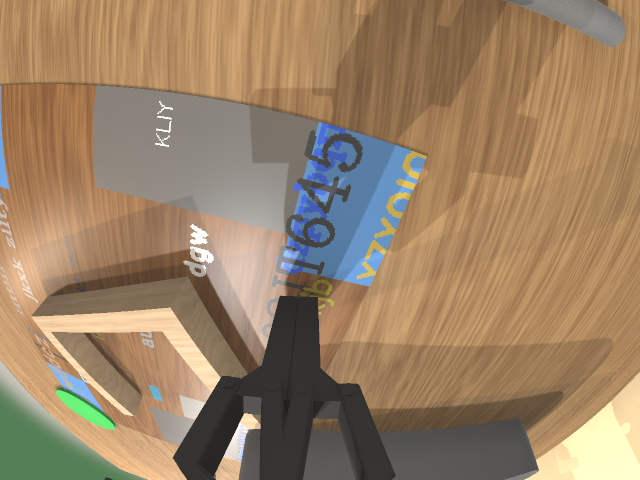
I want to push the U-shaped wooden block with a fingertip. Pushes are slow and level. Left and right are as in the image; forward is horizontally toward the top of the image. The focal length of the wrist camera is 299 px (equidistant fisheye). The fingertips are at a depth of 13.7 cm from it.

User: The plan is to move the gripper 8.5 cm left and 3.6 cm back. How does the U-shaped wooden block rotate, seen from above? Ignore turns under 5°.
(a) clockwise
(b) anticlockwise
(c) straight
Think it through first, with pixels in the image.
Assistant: The push goes from (298, 308) to (163, 341).
In the image, it goes mostly left.
The center of mass is at (129, 352). Projected to the push's height, it's at (132, 345).
The push's line passes through the center of mass.
Pushing left, through the center of mass, slides it with almost no turn.
Answer: c

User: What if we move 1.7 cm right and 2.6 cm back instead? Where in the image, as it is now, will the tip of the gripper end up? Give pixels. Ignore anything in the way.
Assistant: (333, 343)

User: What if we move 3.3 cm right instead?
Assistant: (368, 308)
